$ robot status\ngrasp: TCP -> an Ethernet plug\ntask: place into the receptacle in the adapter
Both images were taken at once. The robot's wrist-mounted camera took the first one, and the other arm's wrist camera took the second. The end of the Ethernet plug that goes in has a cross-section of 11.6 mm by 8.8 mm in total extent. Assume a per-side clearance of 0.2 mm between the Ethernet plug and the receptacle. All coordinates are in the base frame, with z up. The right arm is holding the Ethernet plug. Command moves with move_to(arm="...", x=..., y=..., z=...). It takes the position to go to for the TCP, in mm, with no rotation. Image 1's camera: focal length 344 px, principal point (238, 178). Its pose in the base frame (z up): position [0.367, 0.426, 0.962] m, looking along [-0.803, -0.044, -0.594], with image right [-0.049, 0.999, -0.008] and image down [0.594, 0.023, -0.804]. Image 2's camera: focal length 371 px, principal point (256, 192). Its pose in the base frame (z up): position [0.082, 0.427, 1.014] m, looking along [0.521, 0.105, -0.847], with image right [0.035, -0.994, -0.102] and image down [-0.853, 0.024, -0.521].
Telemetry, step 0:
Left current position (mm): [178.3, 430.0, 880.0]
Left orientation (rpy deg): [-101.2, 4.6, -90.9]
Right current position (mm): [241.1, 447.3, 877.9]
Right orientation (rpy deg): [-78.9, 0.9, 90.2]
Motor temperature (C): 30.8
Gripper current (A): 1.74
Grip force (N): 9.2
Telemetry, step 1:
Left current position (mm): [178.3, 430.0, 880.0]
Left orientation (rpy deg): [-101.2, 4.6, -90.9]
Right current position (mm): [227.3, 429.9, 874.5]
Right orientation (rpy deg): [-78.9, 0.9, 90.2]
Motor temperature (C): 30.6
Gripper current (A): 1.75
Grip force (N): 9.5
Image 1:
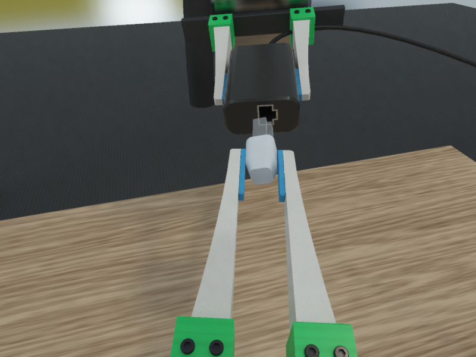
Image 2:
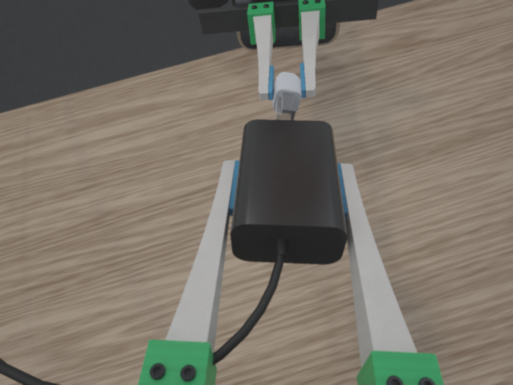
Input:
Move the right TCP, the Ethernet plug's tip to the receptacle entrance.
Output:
move_to(arm="right", x=216.1, y=432.1, z=875.5)

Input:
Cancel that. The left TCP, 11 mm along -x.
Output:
move_to(arm="left", x=167.3, y=430.0, z=880.0)

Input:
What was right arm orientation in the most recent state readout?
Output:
[-78.9, 0.9, 90.2]
